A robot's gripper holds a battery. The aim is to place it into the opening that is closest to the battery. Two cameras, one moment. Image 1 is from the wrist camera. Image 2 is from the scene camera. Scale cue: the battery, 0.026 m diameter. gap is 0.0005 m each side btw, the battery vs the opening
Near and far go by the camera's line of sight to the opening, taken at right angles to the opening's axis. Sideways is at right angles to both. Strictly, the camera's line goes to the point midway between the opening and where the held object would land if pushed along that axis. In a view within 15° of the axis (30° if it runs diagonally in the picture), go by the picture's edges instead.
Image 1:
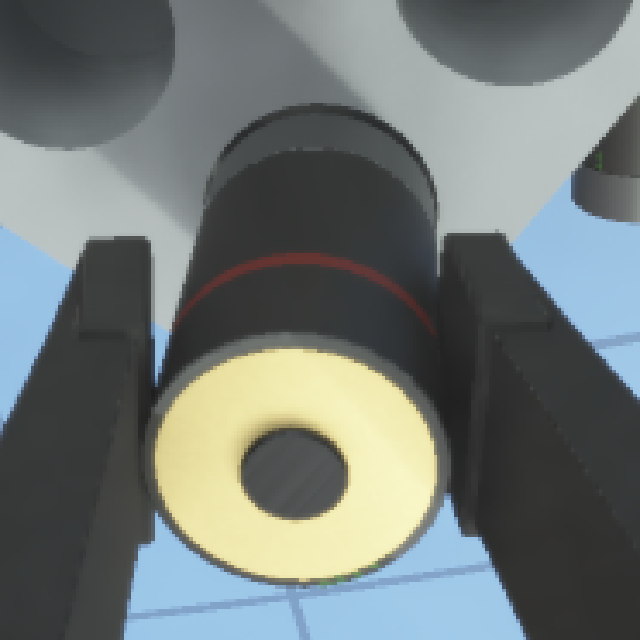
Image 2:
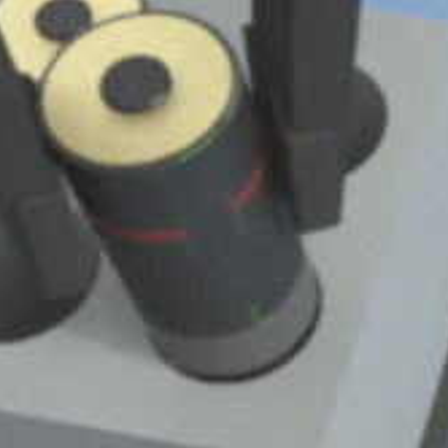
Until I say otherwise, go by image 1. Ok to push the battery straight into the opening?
Yes. It's lined up and straight, so guide it straight in.
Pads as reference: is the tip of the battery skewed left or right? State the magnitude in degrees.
right, 8°
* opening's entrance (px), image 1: (320, 213)
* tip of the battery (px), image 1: (320, 219)
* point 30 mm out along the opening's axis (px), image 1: (308, 342)
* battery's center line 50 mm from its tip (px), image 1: (294, 470)
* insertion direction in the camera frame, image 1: [0.13, -0.43, 0.89]
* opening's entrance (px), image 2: (234, 307)
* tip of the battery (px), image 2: (231, 301)
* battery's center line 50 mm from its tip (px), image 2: (137, 87)
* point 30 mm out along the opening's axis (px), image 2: (182, 190)
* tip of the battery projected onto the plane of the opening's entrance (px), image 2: (234, 307)
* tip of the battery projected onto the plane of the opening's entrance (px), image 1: (320, 213)
